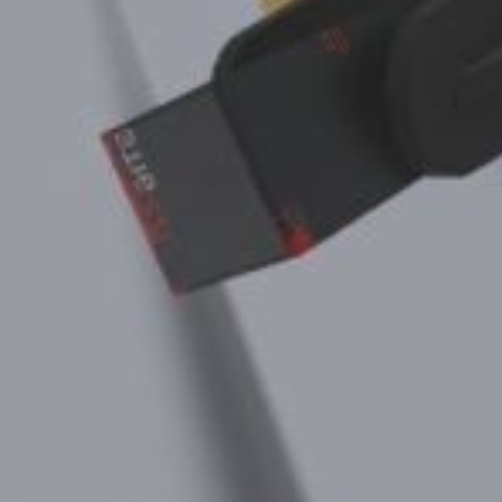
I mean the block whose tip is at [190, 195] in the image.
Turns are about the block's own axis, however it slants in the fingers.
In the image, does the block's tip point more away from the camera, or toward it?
Toward

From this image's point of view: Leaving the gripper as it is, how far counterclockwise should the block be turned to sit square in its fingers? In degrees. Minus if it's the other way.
-15
